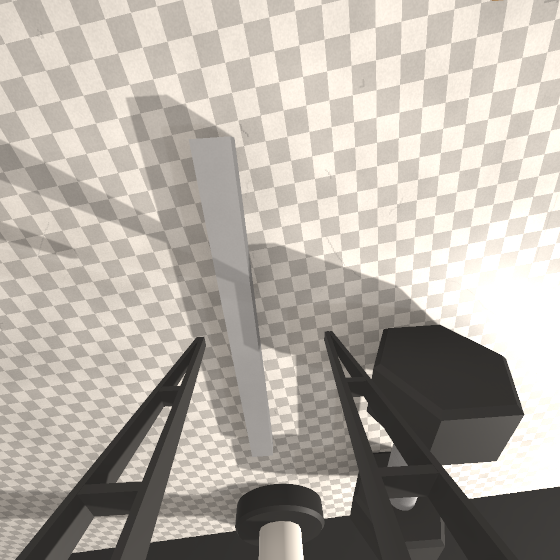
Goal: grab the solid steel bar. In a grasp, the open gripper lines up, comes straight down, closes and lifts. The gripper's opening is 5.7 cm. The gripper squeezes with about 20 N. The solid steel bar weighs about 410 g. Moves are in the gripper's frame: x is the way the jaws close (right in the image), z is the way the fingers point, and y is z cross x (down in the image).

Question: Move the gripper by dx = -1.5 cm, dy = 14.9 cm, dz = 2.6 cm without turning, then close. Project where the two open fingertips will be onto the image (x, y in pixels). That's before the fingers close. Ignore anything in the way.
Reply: (222, 459) and (291, 455)

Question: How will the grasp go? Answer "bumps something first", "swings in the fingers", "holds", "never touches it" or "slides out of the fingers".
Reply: never touches it

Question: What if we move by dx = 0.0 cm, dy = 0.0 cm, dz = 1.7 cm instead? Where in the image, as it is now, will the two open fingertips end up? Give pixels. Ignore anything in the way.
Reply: (212, 320) and (318, 315)
